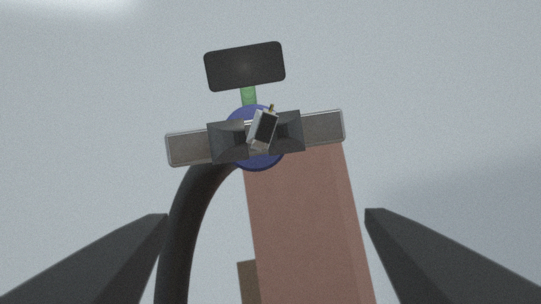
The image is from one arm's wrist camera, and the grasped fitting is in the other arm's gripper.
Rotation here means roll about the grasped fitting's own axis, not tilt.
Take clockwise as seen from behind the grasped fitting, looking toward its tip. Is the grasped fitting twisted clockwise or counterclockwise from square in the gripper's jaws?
Counterclockwise
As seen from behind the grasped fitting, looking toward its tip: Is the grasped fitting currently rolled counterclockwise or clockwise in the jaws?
Counterclockwise
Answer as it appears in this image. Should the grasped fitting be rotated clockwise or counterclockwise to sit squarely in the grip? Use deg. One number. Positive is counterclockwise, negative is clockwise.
27
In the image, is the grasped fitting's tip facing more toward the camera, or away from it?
Toward
